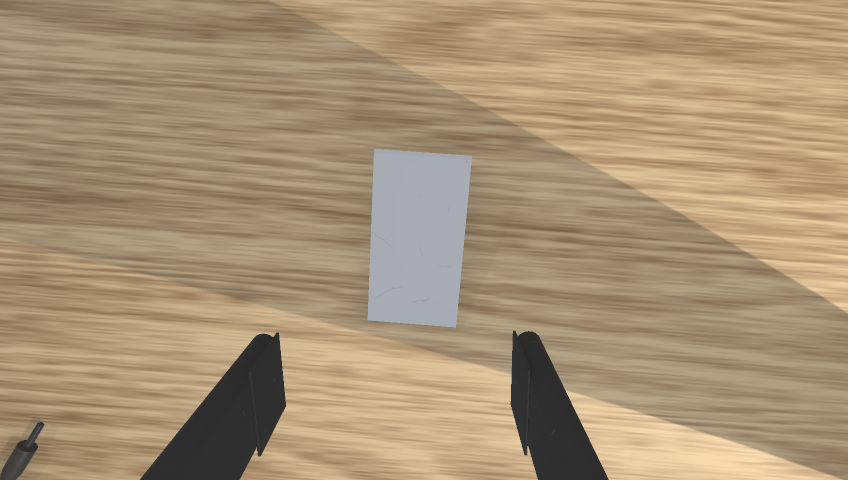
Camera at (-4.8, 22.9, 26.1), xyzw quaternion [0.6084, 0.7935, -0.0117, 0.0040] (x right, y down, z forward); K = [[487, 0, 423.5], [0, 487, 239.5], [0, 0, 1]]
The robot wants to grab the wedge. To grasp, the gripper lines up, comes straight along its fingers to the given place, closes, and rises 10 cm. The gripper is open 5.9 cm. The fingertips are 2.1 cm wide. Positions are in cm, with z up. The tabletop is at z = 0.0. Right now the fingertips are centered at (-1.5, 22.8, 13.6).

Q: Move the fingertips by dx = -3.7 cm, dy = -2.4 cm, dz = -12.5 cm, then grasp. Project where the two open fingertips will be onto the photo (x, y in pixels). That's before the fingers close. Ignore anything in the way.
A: (332, 227) and (446, 225)

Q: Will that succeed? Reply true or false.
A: false

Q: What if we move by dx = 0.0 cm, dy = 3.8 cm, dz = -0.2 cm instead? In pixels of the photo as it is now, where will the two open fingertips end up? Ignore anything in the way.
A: (423, 406) and (652, 405)

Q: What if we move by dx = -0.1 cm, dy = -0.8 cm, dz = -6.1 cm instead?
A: (312, 322) and (467, 320)

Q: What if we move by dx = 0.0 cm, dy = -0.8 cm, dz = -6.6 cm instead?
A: (314, 322) and (464, 320)

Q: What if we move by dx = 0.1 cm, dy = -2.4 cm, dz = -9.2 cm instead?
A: (295, 306) and (426, 305)

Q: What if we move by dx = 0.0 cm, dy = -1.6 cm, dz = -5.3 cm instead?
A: (286, 322) and (447, 320)

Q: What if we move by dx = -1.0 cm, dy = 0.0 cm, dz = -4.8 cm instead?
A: (331, 308) and (497, 307)
